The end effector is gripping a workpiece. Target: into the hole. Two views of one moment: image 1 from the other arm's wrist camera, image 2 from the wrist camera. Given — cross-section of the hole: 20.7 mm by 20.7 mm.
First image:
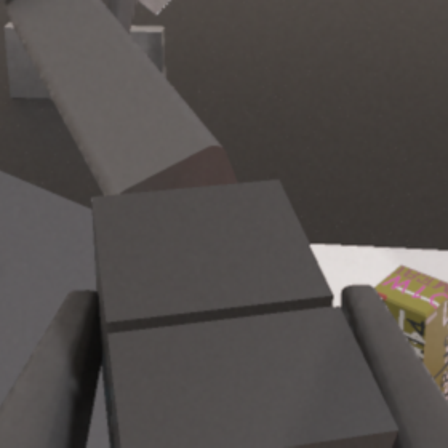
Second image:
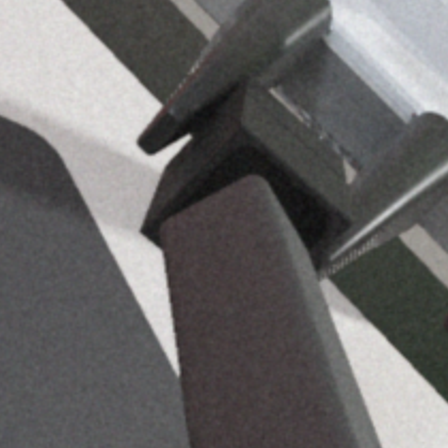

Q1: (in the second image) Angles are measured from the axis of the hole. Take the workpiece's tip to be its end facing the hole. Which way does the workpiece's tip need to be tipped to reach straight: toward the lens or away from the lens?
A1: Away from the lens, by 6°.
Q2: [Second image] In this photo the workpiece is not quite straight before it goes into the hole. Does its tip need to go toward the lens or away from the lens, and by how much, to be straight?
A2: Away from the lens, 6°
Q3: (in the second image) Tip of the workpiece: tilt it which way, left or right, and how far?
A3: 9° to the right
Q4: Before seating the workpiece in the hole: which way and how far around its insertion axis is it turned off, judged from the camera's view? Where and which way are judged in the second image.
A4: clockwise 19°
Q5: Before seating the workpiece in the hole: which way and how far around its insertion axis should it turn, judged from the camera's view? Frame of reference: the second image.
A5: counterclockwise 19°
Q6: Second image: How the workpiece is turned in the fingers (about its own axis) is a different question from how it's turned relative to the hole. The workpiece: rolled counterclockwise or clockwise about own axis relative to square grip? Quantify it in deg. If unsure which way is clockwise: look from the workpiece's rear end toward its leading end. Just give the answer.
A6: counterclockwise, 26°
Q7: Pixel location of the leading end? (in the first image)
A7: [186, 214]
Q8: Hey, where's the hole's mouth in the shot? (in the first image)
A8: [187, 265]
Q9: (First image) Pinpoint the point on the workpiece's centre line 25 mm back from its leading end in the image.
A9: [136, 139]
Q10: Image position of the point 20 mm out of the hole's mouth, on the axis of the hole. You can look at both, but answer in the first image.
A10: [167, 189]
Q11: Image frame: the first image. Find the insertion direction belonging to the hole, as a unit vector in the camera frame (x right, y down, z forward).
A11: [0.20, 0.39, -0.90]
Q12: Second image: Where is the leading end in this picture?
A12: [235, 245]
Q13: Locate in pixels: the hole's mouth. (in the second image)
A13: [246, 228]
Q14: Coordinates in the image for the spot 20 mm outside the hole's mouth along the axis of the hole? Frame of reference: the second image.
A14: [242, 267]
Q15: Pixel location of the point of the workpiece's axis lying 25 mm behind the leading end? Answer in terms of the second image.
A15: [255, 321]
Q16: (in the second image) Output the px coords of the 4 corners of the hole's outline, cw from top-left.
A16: [241, 140], [336, 224], [251, 312], [156, 232]
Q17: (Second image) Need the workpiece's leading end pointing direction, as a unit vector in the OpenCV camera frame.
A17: [-0.20, -0.42, 0.88]
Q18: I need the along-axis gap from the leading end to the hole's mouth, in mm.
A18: 13 mm
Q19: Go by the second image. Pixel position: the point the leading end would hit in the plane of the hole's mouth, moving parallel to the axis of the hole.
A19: [238, 221]
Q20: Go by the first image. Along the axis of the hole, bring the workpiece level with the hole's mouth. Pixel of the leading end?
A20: [200, 263]
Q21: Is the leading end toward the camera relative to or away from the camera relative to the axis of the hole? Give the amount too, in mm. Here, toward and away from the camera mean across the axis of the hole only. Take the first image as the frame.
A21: 0 mm
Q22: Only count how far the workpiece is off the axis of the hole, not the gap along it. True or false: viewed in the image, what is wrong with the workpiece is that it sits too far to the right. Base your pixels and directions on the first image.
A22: True
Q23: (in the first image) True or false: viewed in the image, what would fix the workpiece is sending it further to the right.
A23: False
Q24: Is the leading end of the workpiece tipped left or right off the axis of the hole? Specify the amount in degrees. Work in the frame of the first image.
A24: right, 11°
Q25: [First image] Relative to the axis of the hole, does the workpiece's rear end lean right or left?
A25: left
